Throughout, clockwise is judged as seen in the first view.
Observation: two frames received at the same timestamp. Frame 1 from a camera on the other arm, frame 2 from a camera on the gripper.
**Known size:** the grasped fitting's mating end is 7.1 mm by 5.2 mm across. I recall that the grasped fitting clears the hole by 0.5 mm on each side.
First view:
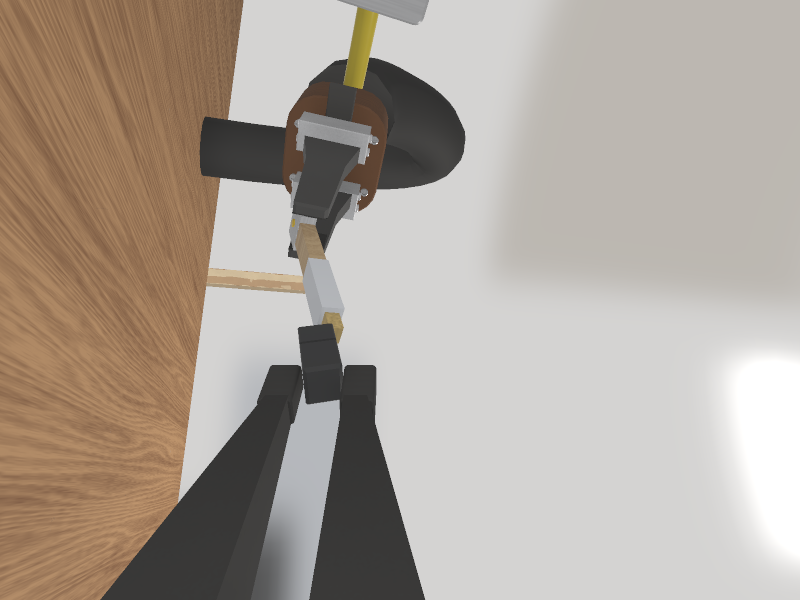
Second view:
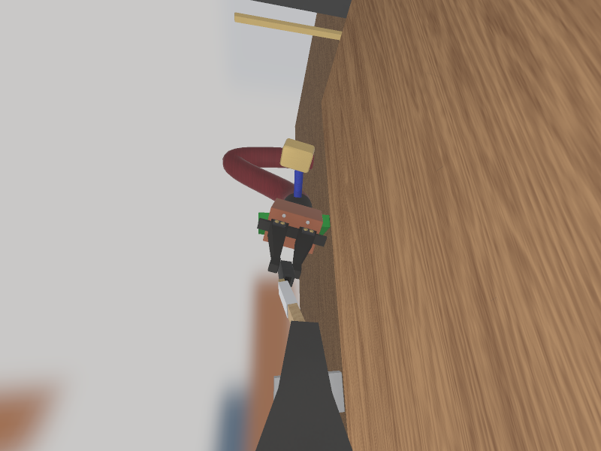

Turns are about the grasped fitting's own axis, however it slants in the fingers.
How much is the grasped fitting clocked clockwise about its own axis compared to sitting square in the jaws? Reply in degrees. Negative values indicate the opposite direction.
6
